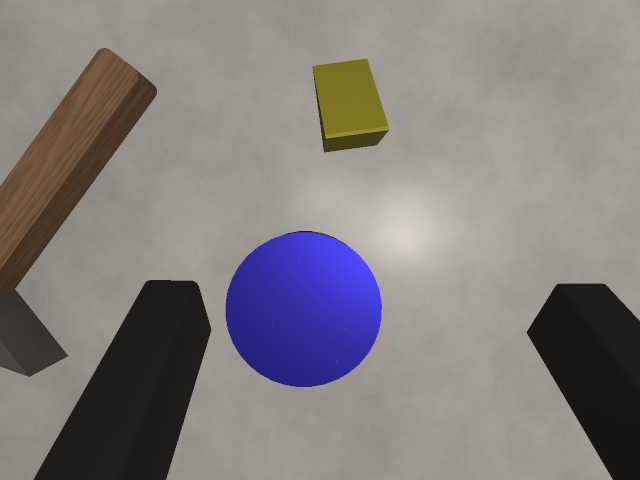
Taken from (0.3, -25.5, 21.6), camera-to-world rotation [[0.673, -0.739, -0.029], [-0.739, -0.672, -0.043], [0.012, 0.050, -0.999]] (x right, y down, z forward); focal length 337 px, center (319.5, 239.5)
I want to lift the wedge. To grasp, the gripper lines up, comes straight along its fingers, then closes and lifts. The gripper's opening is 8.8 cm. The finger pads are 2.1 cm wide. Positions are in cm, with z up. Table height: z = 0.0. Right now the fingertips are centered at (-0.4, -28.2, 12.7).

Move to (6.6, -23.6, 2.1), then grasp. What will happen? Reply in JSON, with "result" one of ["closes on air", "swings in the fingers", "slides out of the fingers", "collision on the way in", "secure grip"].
{"result": "secure grip"}

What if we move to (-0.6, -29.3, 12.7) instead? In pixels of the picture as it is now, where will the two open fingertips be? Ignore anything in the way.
(232, 341) and (559, 343)

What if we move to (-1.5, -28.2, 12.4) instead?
(183, 332) and (502, 334)
